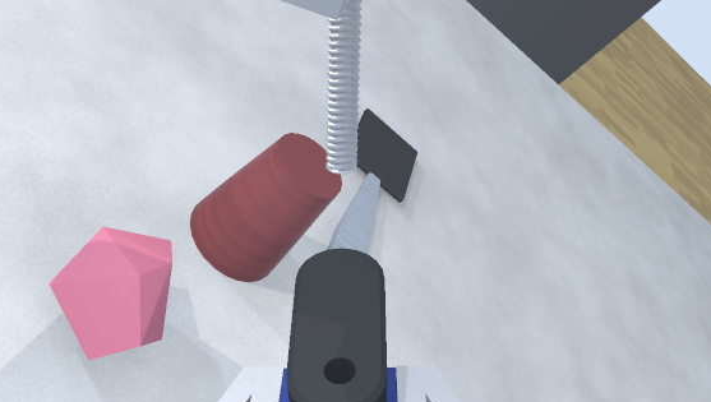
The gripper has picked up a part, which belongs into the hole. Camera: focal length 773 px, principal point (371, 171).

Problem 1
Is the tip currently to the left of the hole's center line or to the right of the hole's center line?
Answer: Right

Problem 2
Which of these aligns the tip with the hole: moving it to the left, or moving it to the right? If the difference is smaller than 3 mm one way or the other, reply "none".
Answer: none

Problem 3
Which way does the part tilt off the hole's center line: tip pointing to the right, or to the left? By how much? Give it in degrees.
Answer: Left, 3°

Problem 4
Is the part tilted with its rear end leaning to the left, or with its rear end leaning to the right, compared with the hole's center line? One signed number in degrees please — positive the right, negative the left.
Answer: 3

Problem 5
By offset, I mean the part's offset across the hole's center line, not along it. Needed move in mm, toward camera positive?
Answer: 2 mm

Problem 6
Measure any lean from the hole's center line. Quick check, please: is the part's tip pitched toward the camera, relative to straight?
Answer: Yes

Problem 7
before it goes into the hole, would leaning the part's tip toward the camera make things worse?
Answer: yes

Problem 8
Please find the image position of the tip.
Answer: (341, 168)

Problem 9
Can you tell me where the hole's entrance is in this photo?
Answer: (339, 370)

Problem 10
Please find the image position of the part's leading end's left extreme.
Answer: (326, 168)

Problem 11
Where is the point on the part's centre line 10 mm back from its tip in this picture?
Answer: (343, 66)

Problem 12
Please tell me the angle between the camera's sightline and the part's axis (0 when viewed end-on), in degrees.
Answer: 66°

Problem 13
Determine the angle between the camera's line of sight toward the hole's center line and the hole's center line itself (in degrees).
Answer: 37°

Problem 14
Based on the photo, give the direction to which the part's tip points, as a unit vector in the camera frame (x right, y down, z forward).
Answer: [-0.04, 0.91, 0.41]

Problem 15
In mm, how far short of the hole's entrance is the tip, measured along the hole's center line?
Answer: 28 mm

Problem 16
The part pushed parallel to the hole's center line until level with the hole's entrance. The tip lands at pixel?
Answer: (347, 354)

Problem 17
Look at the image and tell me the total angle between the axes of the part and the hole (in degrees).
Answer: 15°
